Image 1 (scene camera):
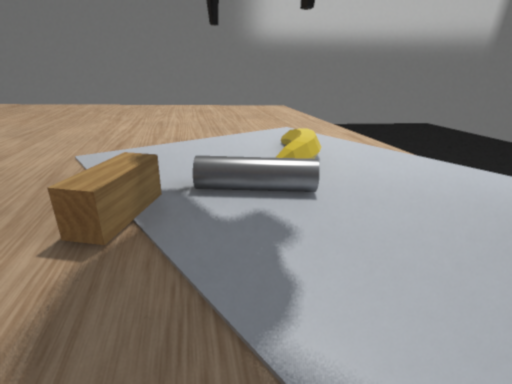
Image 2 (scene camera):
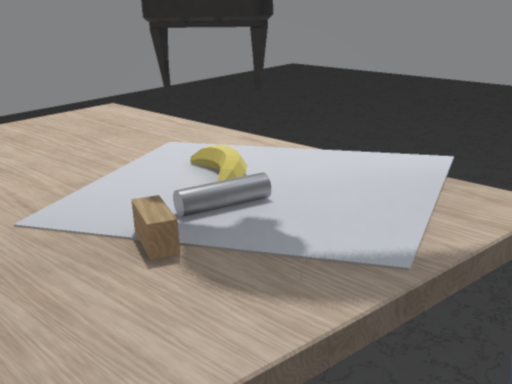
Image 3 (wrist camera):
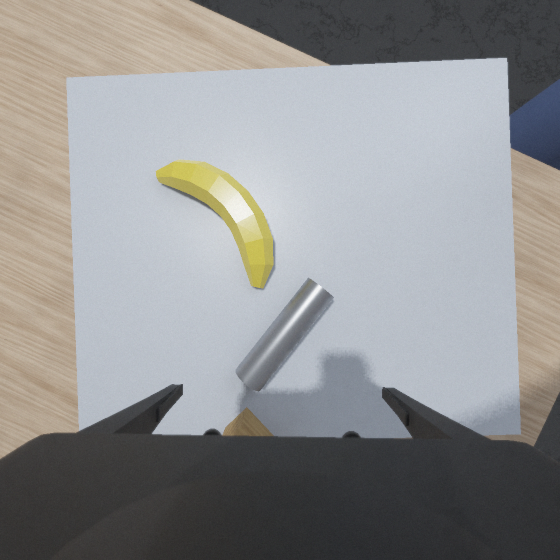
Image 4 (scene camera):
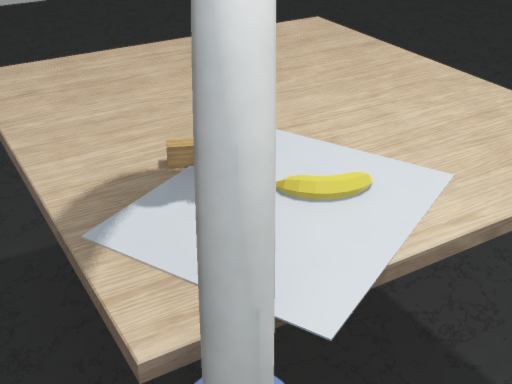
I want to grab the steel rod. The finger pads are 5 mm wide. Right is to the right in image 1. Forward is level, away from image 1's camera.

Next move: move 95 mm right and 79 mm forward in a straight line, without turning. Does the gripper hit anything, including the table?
No
